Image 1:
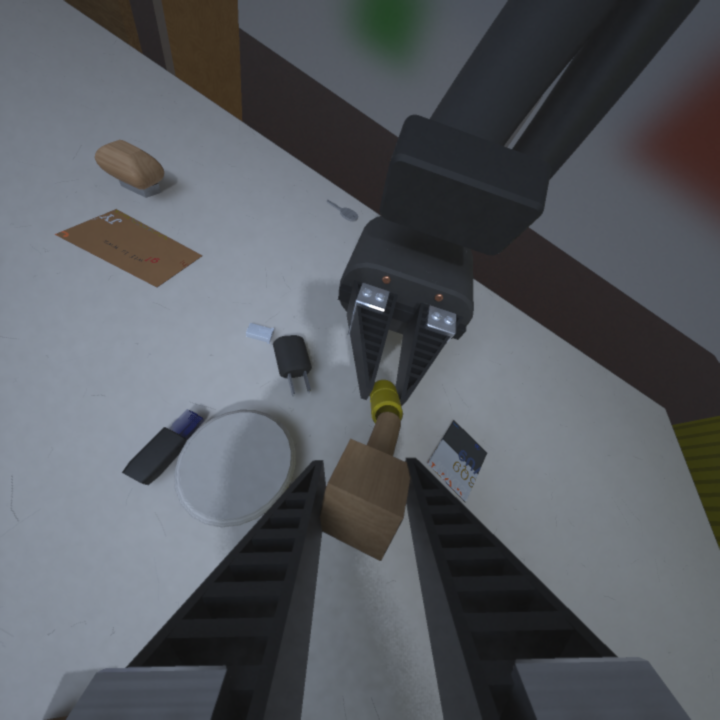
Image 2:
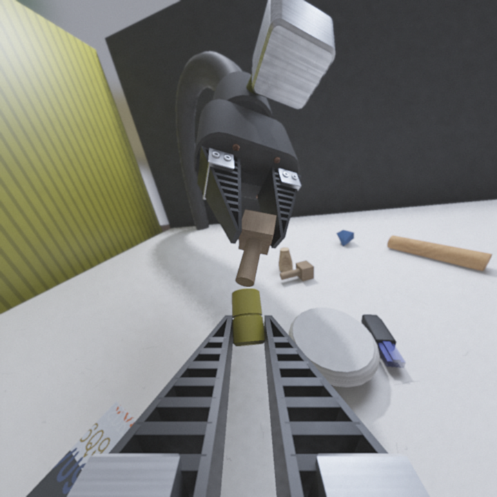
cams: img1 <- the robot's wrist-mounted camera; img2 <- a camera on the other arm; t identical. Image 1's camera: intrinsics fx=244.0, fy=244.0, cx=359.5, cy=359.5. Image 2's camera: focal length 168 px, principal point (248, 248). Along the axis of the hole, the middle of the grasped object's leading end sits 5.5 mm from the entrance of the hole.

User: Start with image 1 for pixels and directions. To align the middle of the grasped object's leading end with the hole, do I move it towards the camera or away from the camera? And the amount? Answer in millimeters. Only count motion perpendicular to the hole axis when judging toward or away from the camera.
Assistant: 0.1 mm away
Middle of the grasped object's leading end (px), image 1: (389, 422)
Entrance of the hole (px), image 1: (387, 415)
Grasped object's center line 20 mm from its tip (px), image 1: (378, 454)
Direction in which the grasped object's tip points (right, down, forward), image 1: [0.30, -0.37, 0.88]
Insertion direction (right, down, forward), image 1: [0.00, -0.36, 0.93]
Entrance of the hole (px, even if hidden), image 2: (245, 292)
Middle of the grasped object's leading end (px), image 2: (244, 282)
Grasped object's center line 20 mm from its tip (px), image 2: (251, 253)
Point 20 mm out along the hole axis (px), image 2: (243, 258)
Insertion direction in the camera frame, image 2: [0.08, 0.85, -0.52]
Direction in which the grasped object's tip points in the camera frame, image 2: [-0.20, 0.77, -0.61]
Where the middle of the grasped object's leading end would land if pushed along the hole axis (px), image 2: (245, 292)
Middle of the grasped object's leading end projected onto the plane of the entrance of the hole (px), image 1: (387, 415)
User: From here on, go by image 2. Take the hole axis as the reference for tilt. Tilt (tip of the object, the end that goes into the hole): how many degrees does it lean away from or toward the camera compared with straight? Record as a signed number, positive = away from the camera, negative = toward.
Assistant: -7°
